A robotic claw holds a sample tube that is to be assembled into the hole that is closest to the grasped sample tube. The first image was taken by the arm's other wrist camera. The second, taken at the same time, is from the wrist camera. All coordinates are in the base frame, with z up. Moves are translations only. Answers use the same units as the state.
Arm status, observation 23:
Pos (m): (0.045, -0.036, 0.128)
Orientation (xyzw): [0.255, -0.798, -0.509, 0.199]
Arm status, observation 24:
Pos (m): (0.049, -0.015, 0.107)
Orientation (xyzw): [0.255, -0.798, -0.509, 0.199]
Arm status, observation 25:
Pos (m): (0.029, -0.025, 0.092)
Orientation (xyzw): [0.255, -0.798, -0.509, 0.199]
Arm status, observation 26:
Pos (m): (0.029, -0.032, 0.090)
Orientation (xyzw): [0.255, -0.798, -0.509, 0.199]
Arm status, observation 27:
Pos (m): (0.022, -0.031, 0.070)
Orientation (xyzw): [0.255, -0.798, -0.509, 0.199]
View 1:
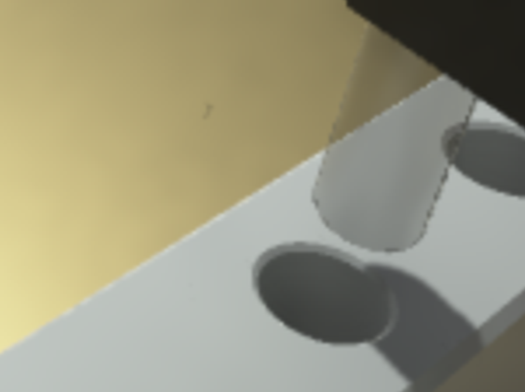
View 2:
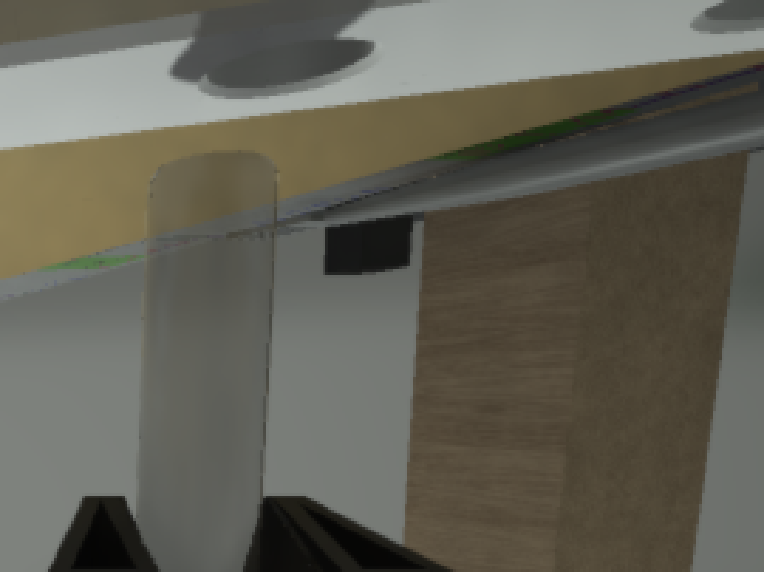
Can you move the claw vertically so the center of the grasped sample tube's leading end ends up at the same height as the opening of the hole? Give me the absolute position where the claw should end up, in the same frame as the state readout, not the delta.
(0.022, -0.031, 0.063)

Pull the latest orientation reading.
[0.255, -0.798, -0.509, 0.199]
